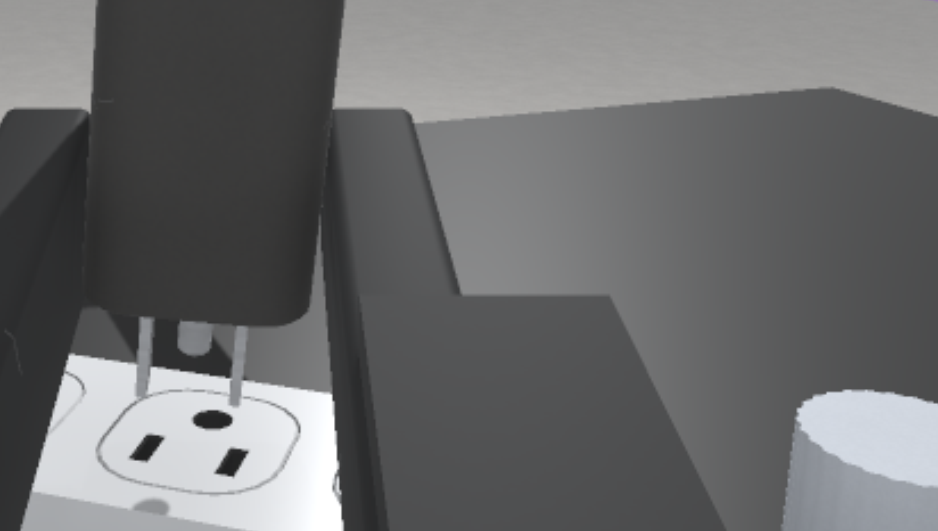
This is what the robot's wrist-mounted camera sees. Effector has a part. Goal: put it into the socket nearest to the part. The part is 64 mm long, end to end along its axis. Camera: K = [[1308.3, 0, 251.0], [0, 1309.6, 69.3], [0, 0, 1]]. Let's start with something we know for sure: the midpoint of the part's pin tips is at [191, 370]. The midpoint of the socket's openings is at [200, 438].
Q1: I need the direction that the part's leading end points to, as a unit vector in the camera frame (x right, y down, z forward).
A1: [-0.09, 0.94, 0.32]
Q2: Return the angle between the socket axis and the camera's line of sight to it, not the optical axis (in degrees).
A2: 62
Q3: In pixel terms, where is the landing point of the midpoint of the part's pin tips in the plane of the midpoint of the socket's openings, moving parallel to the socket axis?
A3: [189, 451]
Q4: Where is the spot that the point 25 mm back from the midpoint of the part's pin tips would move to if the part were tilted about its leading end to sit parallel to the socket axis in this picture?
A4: [194, 201]
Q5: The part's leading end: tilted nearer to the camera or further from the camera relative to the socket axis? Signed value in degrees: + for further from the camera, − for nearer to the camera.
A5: 6
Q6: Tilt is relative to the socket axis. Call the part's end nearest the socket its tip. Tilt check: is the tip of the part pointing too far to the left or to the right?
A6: left
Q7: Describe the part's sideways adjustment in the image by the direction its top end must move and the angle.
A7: Left, 3°
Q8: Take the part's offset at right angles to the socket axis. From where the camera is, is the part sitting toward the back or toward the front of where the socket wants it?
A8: front
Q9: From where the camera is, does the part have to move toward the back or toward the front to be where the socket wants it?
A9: back
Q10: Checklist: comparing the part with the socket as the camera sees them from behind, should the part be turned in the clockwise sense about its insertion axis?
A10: Yes
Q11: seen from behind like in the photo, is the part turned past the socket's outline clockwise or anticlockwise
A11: anticlockwise
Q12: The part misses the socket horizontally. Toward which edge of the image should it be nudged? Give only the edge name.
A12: right
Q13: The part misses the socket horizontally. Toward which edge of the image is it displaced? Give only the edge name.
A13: left
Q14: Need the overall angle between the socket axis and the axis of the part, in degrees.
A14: 7
